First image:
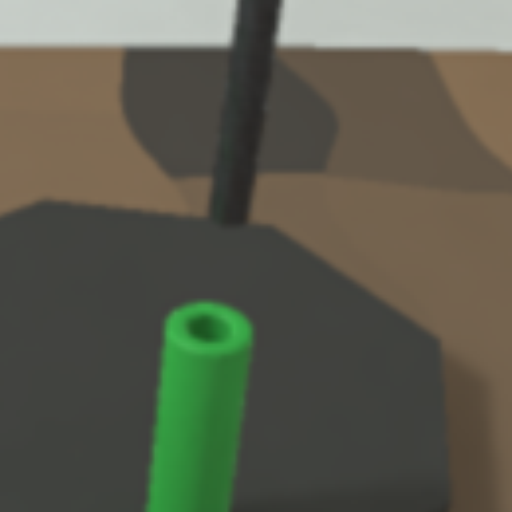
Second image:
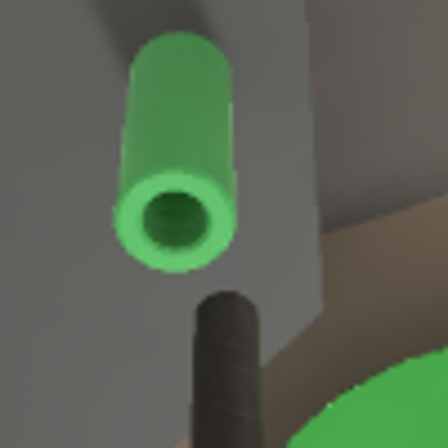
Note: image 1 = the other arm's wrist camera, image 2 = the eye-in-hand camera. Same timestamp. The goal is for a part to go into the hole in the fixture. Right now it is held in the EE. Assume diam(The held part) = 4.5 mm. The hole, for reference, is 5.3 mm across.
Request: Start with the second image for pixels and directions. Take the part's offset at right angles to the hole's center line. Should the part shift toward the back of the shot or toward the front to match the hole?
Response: Toward the back
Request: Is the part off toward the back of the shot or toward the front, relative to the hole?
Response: Toward the front
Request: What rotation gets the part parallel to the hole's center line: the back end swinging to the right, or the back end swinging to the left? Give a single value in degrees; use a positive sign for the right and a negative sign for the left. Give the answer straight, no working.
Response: 0
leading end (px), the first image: [228, 216]
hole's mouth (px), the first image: [210, 326]
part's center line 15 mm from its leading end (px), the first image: [246, 90]
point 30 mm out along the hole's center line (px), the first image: [238, 89]
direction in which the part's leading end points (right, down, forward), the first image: [-0.13, 0.79, 0.60]
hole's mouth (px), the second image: [174, 221]
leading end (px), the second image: [226, 316]
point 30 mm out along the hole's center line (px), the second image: [167, 420]
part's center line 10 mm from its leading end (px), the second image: [226, 386]
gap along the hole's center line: 17.0 mm
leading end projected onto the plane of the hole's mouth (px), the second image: [224, 213]
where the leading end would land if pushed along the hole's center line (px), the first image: [212, 348]
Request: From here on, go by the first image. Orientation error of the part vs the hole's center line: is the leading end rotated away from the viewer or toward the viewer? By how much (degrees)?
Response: 0°
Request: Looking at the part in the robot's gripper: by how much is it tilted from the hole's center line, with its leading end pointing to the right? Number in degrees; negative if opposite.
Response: -1
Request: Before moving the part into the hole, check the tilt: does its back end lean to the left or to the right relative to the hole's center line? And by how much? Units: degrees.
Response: 1° right
